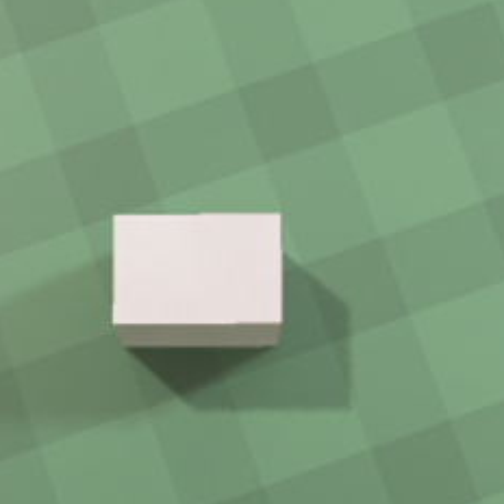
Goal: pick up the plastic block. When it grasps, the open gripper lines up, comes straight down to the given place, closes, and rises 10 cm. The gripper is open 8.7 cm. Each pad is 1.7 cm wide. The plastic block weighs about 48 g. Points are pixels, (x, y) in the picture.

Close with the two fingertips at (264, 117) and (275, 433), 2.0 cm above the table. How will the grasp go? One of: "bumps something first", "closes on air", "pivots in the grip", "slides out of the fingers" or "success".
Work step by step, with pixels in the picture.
Way in: clear.
The fingers overlap it by 2.3 cm from their tips.
Width at the pads: 2.8 cm
Once gripped, the pads press on it head-on.
Weight: about 48 g
Center of mass: (198, 283), 1.9 cm horizontally from the middle of where it's gripped
The pads can hold that.
Answer: success
